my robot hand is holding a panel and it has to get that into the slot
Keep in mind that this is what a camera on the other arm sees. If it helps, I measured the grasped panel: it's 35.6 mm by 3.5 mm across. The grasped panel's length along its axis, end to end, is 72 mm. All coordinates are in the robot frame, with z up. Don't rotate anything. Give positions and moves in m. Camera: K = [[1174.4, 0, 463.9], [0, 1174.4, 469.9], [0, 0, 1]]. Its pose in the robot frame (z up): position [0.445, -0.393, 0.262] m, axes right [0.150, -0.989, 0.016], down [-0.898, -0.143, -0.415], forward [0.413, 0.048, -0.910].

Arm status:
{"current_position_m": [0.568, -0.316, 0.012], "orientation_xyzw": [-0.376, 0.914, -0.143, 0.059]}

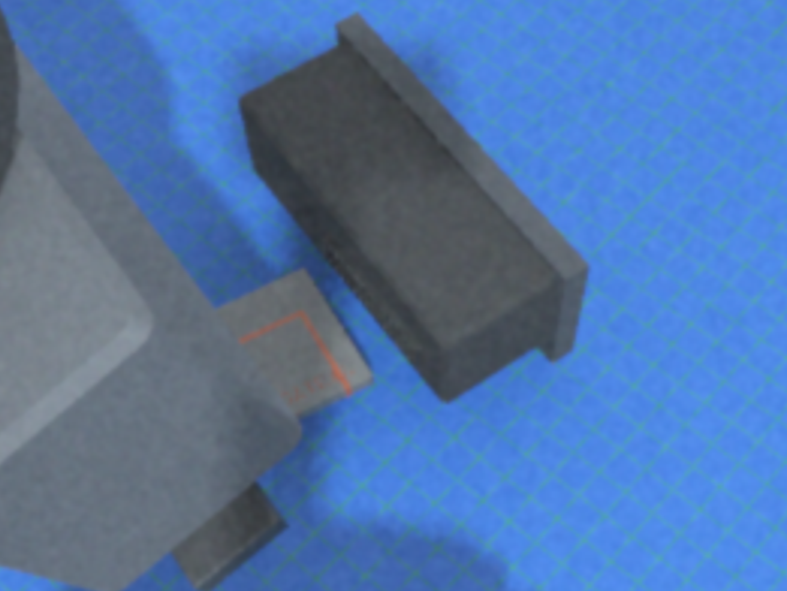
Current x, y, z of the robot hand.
[0.568, -0.316, 0.012]

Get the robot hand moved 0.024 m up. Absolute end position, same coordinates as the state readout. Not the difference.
[0.568, -0.316, 0.036]
